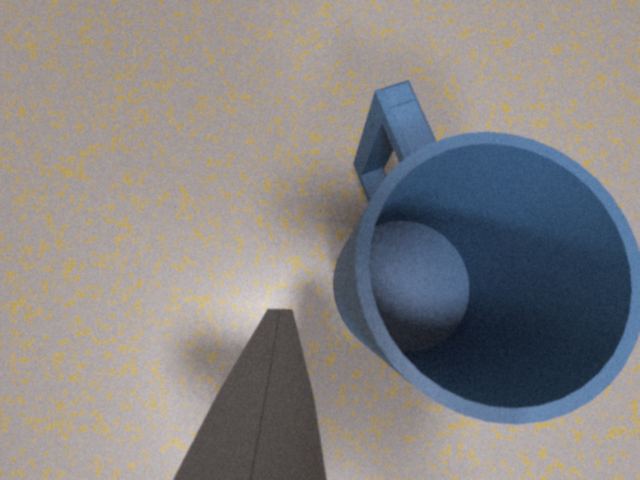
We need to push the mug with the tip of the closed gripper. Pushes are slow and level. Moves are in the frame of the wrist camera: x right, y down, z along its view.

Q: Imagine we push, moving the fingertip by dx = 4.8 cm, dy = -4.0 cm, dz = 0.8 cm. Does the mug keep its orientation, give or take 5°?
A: No

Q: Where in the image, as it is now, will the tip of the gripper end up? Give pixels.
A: (418, 207)

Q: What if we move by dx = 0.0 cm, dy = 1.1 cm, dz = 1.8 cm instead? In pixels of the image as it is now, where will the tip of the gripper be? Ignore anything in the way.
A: (287, 342)

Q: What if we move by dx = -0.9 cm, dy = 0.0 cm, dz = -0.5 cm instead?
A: (250, 331)

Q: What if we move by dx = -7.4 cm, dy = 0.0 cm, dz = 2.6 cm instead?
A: (106, 310)
